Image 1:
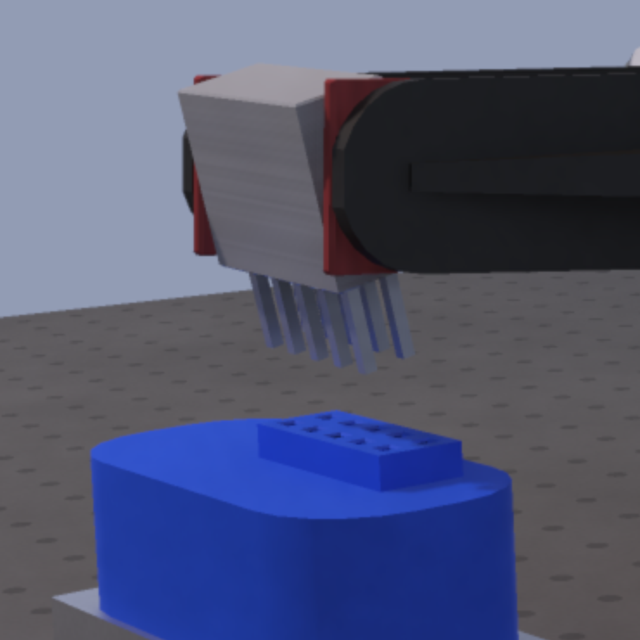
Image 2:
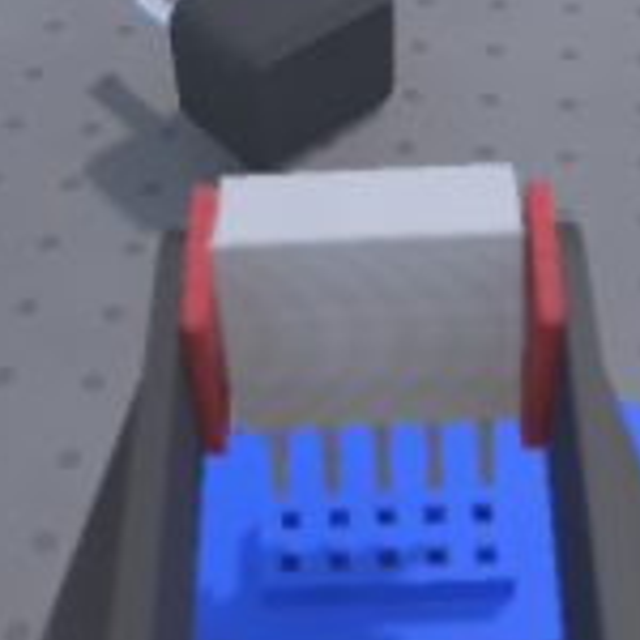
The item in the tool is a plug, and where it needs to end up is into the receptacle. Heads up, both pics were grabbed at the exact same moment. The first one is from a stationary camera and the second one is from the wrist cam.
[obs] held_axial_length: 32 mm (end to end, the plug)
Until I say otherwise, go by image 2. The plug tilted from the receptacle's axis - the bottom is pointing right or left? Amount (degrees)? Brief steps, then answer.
Bottom at [383, 468]
30 mm back along its center line: [366, 217]
If it were straight, that would be at [378, 265]
The difference has a component of 10.7 px left
At about 11.6 px/mm, that's 10.7 / 11.6 = 0.9 mm
Its tail end leans asin(0.9 / 30) = 2° that way, so its bottom points right
=> 2° right
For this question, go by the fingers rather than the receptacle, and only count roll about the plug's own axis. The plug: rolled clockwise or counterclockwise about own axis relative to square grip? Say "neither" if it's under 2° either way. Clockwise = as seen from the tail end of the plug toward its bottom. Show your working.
Across its bottom, its midline runs from [274, 473] to [492, 464]
Square in the fingers, that would run from [274, 474] to [492, 463]
So it's rolled about 0°
=> neither
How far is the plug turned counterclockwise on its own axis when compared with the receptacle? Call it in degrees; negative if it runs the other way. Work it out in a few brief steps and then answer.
Across its bottom, its midline runs from [274, 473] to [492, 464]
Matched to the receptacle, that would run from [274, 474] to [492, 462]
So it's rolled about 1° clockwise
=> -1
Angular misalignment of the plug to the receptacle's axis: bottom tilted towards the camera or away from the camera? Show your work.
If it were straight, the plug would be seen about 35° from end-on
It's seen about 47° from end-on
Its tail end leans 47 - 35 = 12° away from the camera, so its bottom points towards the camera
=> Towards
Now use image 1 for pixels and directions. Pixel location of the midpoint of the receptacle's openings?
[356, 431]
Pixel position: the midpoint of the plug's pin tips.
[338, 350]
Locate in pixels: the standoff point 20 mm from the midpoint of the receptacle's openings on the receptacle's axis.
[348, 258]
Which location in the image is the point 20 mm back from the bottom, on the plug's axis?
[299, 182]
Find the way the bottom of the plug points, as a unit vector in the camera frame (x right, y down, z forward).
[0.21, 0.94, 0.25]
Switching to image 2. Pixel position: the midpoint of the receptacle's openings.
[386, 536]
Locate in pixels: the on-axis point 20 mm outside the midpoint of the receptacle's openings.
[383, 422]
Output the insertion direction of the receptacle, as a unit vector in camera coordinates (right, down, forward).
[0.01, 0.66, 0.75]
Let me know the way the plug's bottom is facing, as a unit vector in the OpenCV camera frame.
[0.05, 0.81, 0.59]
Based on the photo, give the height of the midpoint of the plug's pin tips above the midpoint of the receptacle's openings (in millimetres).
9.7
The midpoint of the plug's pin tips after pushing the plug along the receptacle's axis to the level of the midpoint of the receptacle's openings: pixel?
[385, 521]
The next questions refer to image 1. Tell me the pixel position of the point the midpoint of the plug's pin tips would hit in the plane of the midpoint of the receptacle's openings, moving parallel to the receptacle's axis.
[343, 434]
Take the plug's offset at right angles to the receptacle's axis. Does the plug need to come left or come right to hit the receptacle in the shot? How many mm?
Right, 1.5 mm
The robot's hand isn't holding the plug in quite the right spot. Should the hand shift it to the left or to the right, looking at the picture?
It should shift it to the right.
